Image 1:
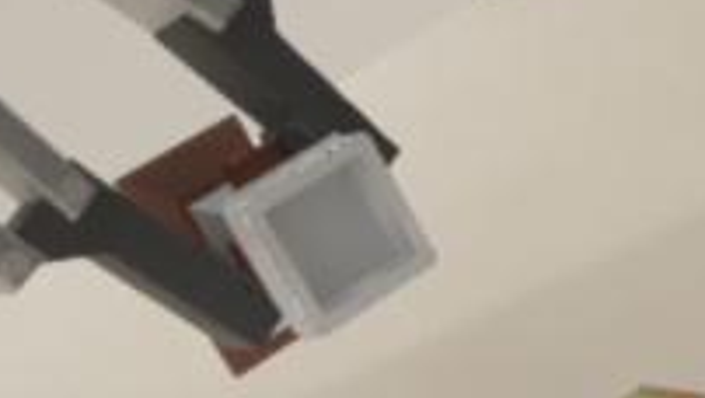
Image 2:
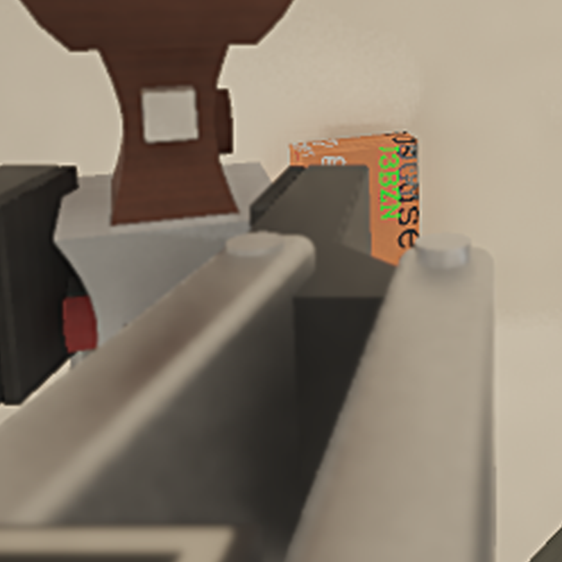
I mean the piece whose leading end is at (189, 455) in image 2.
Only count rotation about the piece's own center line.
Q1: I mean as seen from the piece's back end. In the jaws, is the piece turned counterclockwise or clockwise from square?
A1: counterclockwise
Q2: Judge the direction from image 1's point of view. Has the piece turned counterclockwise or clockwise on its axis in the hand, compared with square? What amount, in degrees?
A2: 22° clockwise
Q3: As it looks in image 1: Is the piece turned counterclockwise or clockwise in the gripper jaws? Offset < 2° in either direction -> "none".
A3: clockwise
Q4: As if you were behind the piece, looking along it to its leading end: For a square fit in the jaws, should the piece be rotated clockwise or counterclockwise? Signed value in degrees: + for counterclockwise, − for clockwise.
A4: -22
